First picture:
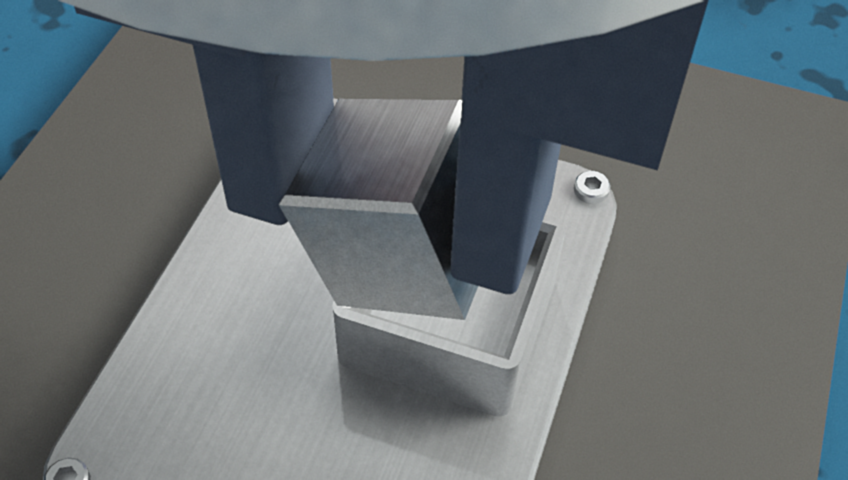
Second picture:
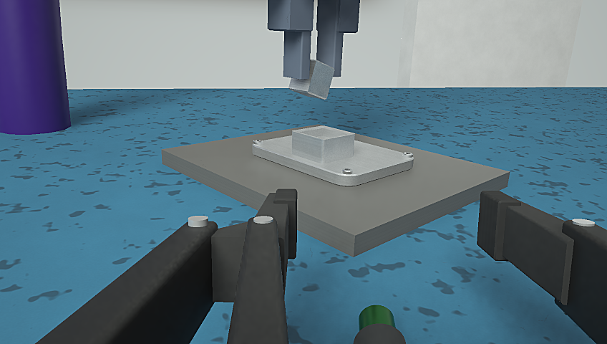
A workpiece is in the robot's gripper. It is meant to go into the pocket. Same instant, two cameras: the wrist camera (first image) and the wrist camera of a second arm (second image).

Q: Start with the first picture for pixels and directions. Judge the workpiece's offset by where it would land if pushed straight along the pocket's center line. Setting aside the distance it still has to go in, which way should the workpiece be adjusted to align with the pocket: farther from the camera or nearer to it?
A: Farther
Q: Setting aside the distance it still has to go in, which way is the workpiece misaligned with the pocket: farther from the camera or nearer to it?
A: Nearer
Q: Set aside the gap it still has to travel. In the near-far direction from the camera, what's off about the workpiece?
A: It's too near the camera.
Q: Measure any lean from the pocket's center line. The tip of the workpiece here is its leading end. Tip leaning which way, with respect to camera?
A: Toward the camera.
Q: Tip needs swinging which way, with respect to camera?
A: Away from the camera.
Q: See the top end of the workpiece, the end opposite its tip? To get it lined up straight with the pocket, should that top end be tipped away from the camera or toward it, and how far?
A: Toward the camera, 5 degrees.
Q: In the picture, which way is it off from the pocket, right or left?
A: left
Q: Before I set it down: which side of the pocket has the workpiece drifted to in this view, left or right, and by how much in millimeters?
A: Left, 4 millimeters
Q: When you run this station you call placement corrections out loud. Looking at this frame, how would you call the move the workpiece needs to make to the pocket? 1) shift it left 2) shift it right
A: 2
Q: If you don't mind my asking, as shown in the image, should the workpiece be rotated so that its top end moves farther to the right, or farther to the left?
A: Its top end should move 18° farther to the right.
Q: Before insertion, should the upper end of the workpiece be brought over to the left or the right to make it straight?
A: right
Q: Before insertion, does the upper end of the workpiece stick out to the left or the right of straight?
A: left
